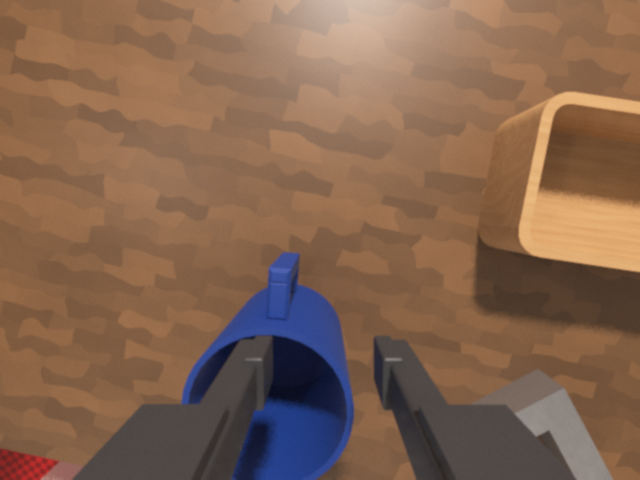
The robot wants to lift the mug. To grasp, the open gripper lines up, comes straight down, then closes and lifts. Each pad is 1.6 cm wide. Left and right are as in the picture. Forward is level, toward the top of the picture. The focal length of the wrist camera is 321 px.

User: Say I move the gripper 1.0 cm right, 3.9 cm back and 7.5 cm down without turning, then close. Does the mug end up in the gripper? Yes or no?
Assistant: Yes
